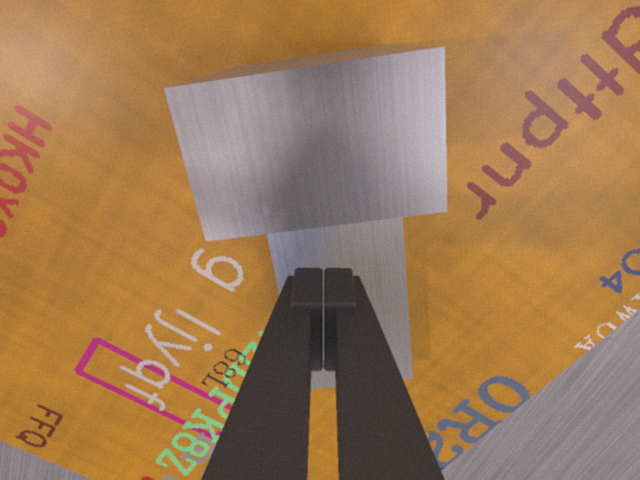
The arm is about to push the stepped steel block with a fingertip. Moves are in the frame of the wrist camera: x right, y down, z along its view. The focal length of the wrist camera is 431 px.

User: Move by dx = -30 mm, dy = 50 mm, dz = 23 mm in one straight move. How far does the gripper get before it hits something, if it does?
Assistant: All the way

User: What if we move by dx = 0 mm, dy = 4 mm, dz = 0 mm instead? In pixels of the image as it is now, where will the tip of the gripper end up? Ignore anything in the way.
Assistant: (323, 316)
